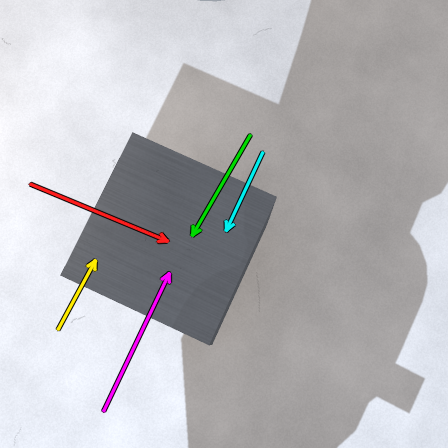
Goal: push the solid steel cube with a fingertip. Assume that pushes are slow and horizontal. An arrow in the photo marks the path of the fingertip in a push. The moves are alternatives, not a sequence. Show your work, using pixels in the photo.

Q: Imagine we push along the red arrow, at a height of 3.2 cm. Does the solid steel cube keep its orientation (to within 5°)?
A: Center of mass: [175, 247]
Path: [30, 184] to [167, 240]
Looking along the push, its line passes 0.1 cm left of the center of mass.
That leaves almost no lever to turn it.
Answer: Yes.

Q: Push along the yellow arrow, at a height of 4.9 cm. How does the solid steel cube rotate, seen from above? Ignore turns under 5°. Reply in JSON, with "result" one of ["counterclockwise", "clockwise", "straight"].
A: Center of mass: [175, 247]
Path: [58, 329] to [95, 260]
Looking along the push, its line passes 2.3 cm left of the center of mass.
Pushing on the left turns it clockwise.
Answer: {"result": "clockwise"}
